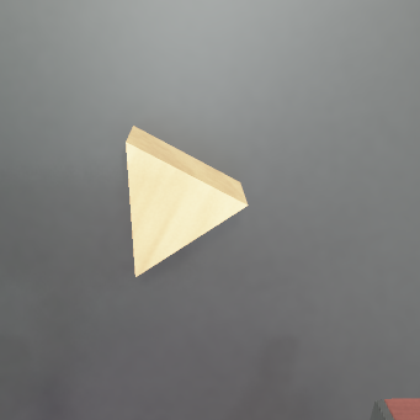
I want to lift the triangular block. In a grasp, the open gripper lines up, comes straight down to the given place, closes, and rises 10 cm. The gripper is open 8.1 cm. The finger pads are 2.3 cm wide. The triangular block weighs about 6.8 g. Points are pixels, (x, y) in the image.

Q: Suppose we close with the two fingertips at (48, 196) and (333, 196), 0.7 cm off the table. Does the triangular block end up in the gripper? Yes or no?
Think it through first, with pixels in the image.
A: Way in: clear.
The fingers overlap it by 1.3 cm from their tips.
Width at the pads: 2.9 cm
Once gripped, the pads press on it head-on.
Weight: about 6.8 g
Center of mass: (170, 199), 0.3 cm horizontally from the middle of where it's gripped
The pads can hold that.
Answer: Yes
